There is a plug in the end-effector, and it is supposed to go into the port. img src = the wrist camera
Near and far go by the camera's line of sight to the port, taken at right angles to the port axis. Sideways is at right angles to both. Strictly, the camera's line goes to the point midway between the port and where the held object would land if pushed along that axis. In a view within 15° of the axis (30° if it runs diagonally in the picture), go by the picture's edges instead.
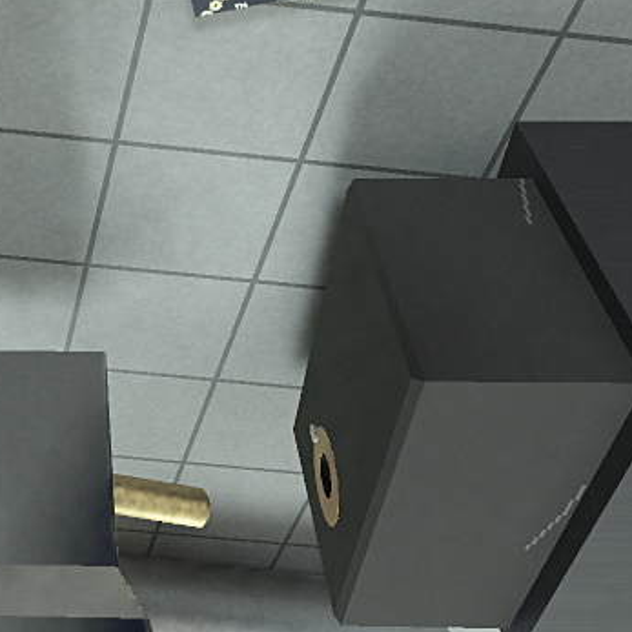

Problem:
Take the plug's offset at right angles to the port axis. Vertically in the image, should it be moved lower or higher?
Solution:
Higher
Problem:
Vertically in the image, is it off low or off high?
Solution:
Low
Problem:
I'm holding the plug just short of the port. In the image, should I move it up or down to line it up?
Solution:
up
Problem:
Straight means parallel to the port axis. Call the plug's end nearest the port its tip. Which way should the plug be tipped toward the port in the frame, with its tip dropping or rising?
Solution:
rising
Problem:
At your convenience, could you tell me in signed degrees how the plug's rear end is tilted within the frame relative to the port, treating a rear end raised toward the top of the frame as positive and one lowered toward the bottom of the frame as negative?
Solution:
+7°
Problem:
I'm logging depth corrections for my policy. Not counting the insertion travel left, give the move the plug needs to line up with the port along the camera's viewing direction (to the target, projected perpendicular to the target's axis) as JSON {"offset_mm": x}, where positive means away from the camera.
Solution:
{"offset_mm": 1.5}
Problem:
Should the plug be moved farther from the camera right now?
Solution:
Yes
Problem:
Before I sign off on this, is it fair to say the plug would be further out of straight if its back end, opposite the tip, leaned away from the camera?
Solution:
No
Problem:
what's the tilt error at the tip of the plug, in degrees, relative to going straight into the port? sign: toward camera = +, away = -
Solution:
-14°
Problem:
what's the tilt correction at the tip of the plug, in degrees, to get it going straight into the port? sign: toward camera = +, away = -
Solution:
+14°
